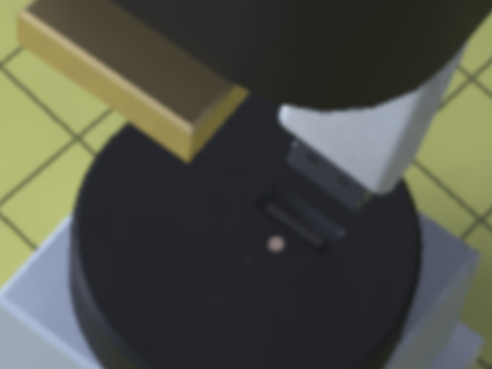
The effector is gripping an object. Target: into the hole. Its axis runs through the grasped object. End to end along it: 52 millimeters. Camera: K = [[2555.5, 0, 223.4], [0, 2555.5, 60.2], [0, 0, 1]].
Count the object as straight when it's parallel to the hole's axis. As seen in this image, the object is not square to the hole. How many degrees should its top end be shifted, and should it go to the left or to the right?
4 degrees, to the left
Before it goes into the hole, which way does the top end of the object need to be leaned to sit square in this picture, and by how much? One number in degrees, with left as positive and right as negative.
4°
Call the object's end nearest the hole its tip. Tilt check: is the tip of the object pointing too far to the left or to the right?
left
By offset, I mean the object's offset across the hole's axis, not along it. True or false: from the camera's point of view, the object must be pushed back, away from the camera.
True
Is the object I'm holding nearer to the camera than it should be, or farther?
It's nearer than it should be.
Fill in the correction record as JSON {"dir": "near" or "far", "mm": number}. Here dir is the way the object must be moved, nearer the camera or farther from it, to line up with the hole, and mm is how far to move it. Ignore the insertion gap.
{"dir": "far", "mm": 1}
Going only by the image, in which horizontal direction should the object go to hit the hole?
Leftward
